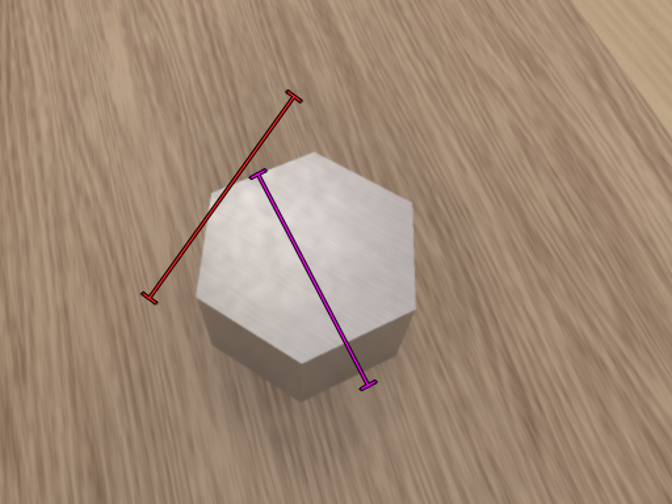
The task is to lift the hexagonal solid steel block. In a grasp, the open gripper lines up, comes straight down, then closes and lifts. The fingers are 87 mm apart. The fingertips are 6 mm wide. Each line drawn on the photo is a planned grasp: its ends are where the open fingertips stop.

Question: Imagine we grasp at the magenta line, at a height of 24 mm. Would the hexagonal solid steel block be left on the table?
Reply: No
